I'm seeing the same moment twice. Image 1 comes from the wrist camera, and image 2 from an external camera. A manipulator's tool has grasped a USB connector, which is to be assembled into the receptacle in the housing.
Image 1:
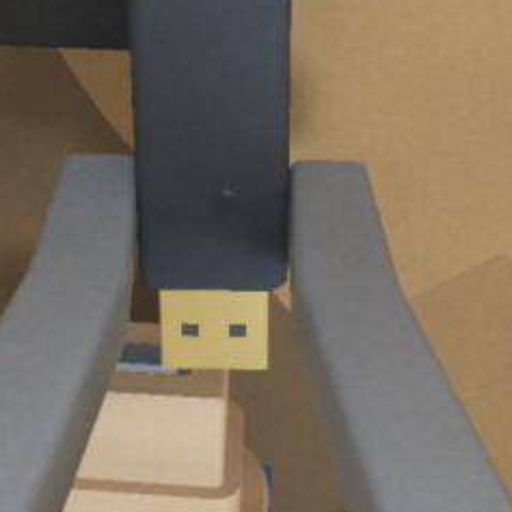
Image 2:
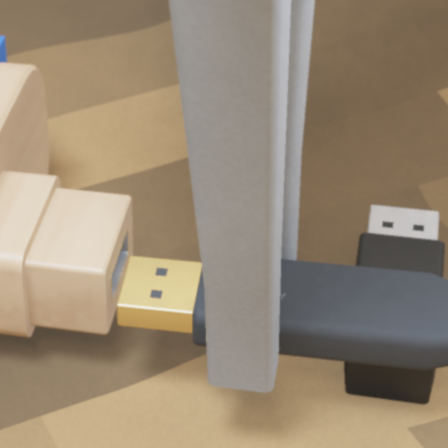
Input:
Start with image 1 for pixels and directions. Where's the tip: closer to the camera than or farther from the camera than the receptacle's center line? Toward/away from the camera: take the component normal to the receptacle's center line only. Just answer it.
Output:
Closer

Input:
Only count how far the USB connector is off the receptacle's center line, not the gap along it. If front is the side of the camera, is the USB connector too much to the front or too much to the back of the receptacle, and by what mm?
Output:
Too much to the front, 3 mm.

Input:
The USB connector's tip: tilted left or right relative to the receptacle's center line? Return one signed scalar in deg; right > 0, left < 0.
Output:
2

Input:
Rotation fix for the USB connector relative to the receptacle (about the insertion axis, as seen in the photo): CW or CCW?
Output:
CW

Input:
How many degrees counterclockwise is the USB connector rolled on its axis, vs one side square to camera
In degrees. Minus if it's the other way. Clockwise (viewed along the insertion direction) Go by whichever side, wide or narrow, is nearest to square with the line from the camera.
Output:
-1
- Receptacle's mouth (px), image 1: [136, 357]
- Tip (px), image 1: [214, 357]
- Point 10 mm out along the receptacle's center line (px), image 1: [136, 288]
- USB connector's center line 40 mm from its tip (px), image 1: [210, 50]
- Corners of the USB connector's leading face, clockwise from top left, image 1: [162, 344], [267, 345], [267, 370], [161, 369]
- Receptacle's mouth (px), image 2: [119, 264]
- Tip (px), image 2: [123, 290]
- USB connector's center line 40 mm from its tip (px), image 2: [383, 316]
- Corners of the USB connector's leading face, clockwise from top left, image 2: [129, 254], [130, 275], [117, 326], [116, 304]
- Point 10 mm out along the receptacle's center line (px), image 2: [179, 271]
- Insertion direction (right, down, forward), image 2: [-0.96, -0.10, 0.26]
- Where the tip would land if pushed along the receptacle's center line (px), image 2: [107, 288]
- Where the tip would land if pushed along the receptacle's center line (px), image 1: [214, 375]

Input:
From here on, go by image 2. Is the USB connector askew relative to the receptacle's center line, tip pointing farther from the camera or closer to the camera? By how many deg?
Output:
Closer, 1°
